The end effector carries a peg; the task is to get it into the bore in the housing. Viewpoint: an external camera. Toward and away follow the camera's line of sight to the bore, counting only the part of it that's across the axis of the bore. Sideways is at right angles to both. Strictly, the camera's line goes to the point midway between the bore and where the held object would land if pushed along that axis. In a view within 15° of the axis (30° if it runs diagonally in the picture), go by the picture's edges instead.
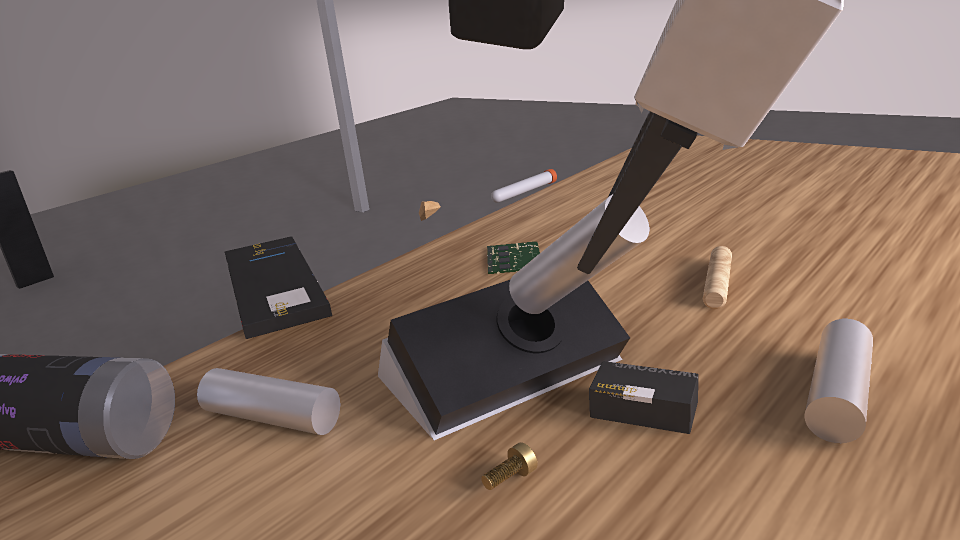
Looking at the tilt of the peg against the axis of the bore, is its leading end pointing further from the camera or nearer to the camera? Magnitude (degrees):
0°

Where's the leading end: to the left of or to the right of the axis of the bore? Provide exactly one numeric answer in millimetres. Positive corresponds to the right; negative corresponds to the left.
-7.6

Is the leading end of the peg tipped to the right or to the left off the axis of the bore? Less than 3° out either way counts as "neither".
left

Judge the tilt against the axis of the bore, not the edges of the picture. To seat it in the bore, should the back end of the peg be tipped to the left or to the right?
left
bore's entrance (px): (531, 321)
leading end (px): (529, 292)
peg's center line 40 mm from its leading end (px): (571, 260)
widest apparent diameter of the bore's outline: 48 px
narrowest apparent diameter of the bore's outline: 38 px
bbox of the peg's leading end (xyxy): [509, 271, 548, 314]
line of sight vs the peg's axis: 43°
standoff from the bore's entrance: 23.1 mm
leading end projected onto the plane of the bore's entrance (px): (519, 315)
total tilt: 21°
